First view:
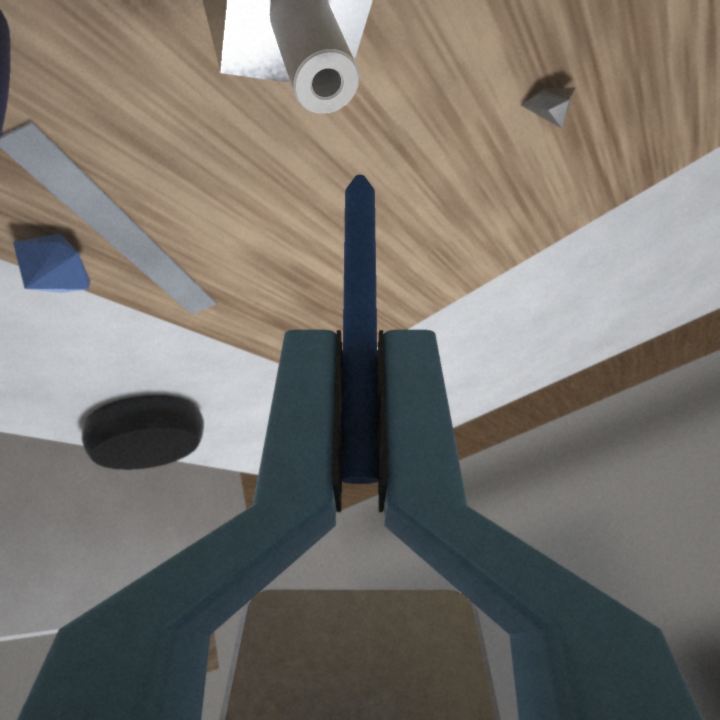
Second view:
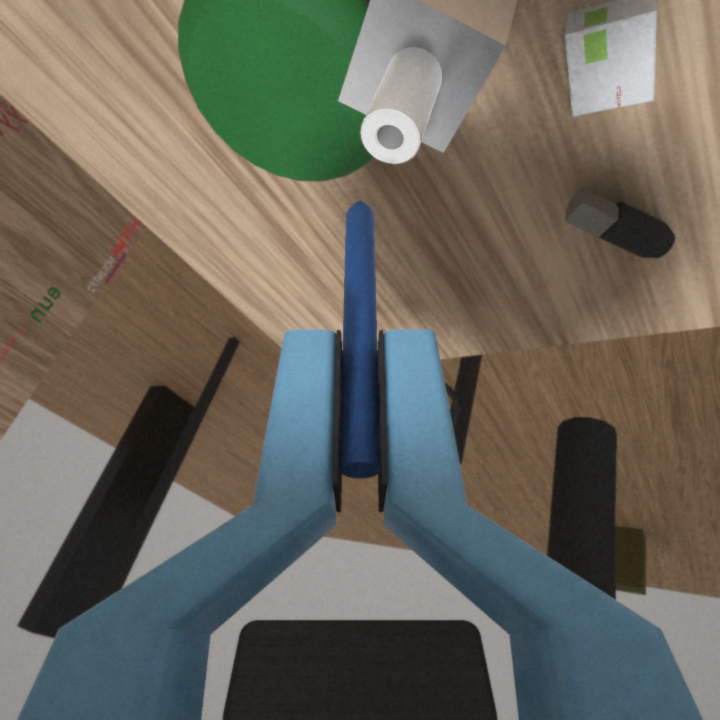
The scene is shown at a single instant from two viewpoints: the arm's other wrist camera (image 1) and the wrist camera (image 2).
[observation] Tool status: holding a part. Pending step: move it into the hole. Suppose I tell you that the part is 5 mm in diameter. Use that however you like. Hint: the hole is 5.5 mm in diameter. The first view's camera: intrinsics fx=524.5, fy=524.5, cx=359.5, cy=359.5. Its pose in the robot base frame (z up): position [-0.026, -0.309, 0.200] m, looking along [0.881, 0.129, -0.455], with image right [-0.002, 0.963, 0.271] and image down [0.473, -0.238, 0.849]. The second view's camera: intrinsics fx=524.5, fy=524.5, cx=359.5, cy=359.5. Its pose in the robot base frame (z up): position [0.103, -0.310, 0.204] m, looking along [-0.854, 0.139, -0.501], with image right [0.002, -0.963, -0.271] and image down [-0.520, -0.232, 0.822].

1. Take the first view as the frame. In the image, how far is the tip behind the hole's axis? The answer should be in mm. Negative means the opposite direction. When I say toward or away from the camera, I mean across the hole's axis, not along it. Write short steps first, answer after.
The first view: tip at (360, 178), hole at (327, 84)
The second view: tip at (359, 205), hole at (389, 138)
Let g be the gap along the axis, d the offset away from the first view's camera, and s the offset to the right in the first view
s ≈ -0.7 mm
In the first view it looks 14.9 mm out along the axis: 0.59 g + 0.81 d = 14.9
In the second view it looks 12.0 mm out along the axis: 0.61 g - 0.67 d + 0.43 s = 12.0
Solving: g = 22.4 mm, d = 2.1 mm
Final answer: 2.1
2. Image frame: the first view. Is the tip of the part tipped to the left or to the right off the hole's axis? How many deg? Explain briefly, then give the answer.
Tip at (360, 178)
50 mm back along its center line: (360, 478)
If it were straight, that would be at (468, 456)
The difference has a component of 109.5 px to the left
At about 7.85 px/mm, that's 109.5 / 7.85 = 13.9 mm
Its rear end leans asin(13.9 / 50) = 16° that way, so its tip points to the right
Final answer: 16 deg right
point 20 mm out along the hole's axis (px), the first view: (356, 157)
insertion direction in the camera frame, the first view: [-0.27, -0.85, 0.45]
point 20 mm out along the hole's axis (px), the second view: (363, 205)
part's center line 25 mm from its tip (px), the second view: (359, 312)
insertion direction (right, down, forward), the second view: [0.27, -0.82, 0.50]
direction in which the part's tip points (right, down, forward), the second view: [0.00, -0.81, 0.58]
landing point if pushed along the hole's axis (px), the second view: (390, 128)
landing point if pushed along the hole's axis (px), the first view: (327, 95)
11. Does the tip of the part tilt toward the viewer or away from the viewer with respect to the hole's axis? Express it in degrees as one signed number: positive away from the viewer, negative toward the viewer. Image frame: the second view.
9
